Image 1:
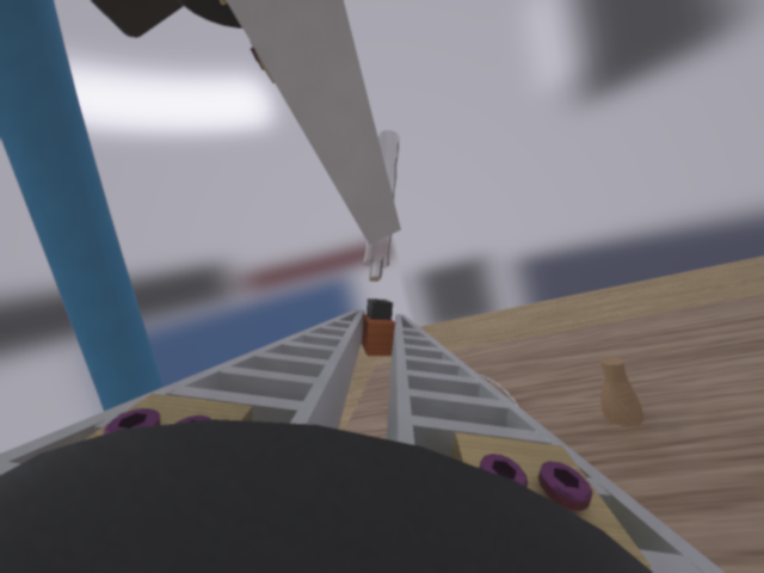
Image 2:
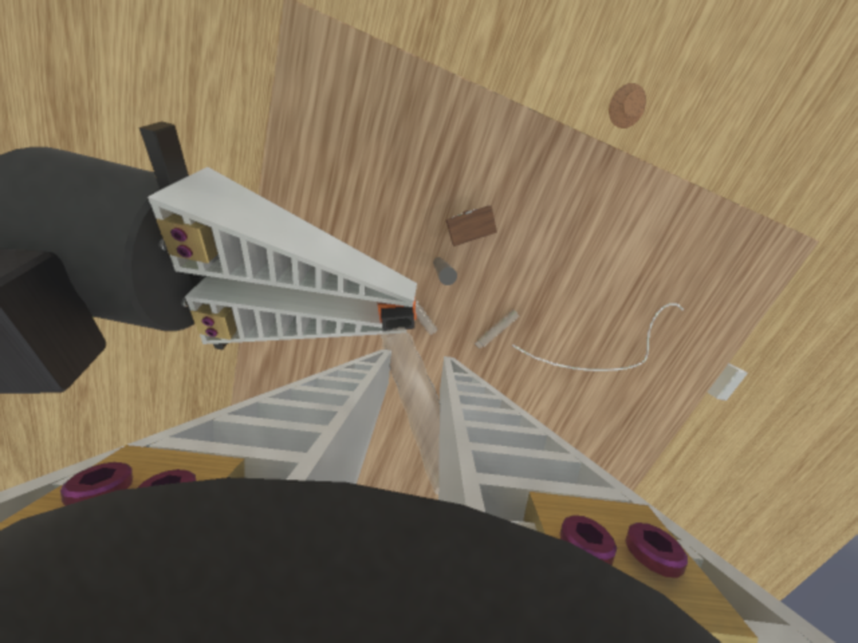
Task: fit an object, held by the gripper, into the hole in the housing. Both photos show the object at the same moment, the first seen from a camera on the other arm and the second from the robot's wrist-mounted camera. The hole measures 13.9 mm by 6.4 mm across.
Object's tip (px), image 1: [375, 279]
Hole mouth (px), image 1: [379, 300]
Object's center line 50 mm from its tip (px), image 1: [384, 180]
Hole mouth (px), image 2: [398, 323]
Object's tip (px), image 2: [393, 332]
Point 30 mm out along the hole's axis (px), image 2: [402, 368]
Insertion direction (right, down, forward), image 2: [-0.13, -0.66, 0.74]
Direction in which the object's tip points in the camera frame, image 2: [-0.35, -0.67, 0.66]
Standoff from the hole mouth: 9.6 mm
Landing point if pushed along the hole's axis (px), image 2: [392, 319]
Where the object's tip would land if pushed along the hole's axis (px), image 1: [373, 300]

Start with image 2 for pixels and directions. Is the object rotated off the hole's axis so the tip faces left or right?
Left

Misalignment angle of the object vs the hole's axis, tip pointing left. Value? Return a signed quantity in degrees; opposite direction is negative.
+13.1

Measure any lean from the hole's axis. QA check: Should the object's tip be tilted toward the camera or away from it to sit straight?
The tip should be tilted 3.6° away from the camera.

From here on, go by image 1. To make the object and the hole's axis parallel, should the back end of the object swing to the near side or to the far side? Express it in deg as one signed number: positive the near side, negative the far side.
+13.5
